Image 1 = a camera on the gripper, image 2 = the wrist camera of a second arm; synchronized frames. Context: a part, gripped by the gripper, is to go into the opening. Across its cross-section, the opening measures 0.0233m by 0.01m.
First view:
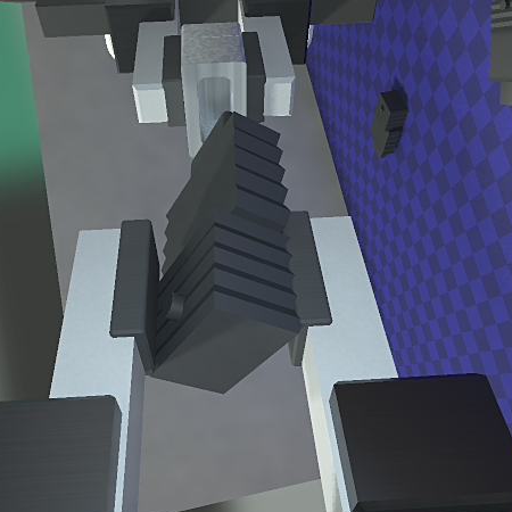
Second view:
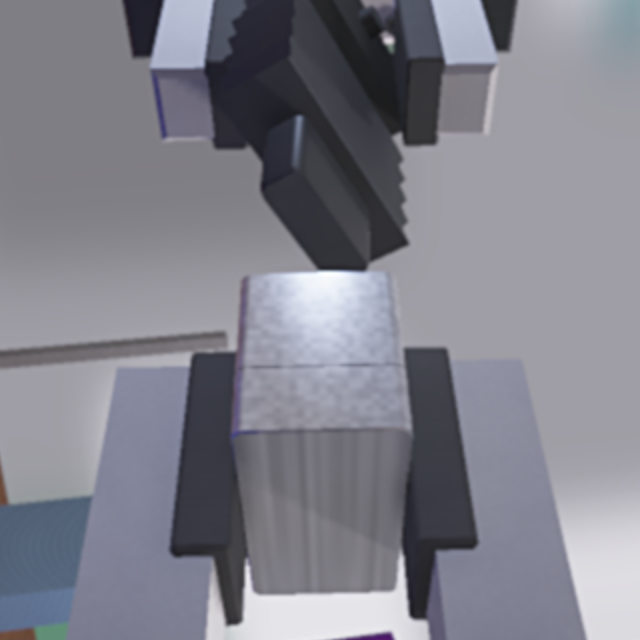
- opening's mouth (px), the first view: (215, 113)
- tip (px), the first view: (218, 142)
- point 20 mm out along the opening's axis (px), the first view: (218, 155)
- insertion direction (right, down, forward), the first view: [-0.05, -0.77, 0.64]
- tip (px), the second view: (316, 232)
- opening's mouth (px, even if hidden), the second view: (320, 369)
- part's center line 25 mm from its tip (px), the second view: (320, 138)
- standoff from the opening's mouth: 21.7 mm
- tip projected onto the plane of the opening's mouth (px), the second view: (319, 338)
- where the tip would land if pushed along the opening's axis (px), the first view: (215, 97)

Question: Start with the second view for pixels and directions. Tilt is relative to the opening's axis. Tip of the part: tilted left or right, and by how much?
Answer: Left by 2°

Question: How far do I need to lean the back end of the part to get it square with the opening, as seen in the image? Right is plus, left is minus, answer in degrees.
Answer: -2°

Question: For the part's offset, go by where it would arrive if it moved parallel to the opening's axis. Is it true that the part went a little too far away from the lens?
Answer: No

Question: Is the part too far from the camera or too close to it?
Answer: Too close to the camera, by 5.3 mm.

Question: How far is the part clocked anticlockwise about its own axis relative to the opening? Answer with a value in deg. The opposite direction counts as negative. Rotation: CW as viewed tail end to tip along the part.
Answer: -31

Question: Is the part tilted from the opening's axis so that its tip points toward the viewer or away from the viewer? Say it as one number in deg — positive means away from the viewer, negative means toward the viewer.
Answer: -1

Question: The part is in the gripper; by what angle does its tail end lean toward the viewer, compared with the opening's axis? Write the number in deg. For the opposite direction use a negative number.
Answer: -1

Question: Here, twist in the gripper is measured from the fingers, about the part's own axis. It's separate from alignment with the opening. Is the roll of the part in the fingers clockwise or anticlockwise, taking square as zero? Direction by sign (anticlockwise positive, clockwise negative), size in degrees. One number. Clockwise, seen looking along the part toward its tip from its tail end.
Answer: -31

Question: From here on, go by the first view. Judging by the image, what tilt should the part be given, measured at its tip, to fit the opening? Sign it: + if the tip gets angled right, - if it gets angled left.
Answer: -2°

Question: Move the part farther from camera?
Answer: Yes

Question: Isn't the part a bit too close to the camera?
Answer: Yes
